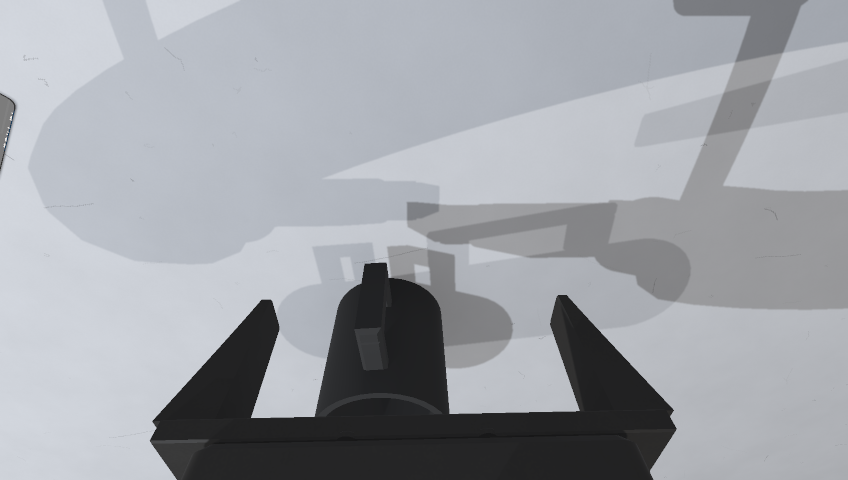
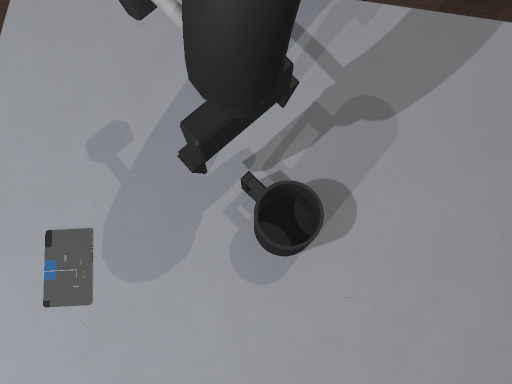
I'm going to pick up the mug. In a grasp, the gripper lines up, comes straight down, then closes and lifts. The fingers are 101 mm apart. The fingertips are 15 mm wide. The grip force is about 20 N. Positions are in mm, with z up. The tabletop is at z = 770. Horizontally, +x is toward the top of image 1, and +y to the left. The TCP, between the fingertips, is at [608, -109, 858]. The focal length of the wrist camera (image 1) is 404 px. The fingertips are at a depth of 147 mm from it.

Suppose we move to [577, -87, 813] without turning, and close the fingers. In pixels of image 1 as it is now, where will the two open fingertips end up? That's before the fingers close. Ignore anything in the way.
[269, 293] and [472, 290]

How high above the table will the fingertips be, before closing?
43 mm

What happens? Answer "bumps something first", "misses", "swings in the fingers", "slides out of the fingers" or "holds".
holds
